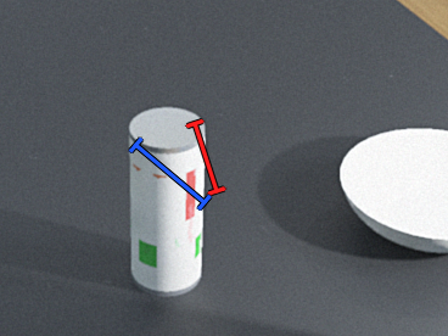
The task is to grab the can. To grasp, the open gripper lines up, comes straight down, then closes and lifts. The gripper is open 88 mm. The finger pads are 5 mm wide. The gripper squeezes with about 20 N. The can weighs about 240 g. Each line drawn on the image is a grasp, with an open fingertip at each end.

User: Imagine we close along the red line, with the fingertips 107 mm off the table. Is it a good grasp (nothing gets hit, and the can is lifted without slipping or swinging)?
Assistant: No.
